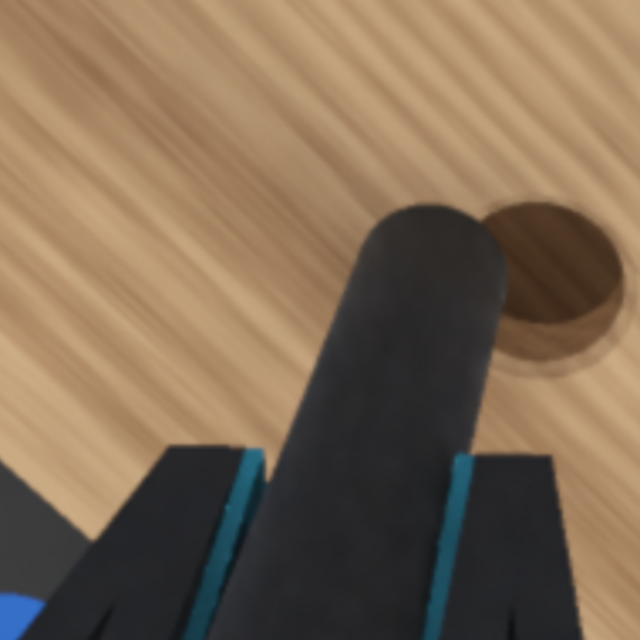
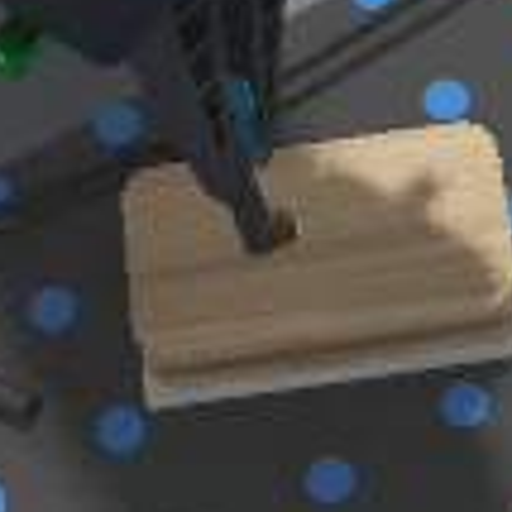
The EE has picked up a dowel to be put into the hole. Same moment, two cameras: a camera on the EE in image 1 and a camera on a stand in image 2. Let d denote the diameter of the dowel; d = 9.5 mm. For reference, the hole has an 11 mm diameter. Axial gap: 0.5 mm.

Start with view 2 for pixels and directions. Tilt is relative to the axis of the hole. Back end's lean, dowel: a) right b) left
b

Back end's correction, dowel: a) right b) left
a

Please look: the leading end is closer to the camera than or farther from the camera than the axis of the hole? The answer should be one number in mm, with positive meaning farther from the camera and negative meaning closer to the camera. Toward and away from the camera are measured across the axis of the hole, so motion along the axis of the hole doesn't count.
-3.5

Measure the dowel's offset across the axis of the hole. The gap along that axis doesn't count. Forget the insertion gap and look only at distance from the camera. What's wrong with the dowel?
Too close to the camera.

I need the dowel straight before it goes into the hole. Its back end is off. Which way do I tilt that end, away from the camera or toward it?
Toward the camera.

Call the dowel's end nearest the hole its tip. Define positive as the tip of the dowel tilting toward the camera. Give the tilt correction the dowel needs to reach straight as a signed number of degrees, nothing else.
-3

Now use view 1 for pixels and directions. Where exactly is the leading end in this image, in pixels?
(431, 275)

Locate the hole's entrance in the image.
(537, 288)

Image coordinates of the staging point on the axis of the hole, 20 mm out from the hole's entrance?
(514, 434)

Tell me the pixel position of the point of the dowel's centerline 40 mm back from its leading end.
(345, 558)

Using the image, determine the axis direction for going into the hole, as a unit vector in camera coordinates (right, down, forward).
[0.01, -0.47, 0.88]

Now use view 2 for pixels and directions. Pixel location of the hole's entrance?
(276, 228)

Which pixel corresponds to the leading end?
(260, 242)

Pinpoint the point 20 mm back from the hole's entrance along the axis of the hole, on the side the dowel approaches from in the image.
(267, 190)

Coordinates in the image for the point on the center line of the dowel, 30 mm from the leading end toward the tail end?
(238, 181)

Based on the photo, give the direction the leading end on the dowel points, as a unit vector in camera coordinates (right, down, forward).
[0.11, 0.45, 0.89]

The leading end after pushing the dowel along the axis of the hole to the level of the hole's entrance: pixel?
(260, 243)

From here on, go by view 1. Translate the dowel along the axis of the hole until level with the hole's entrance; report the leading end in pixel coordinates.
(432, 272)
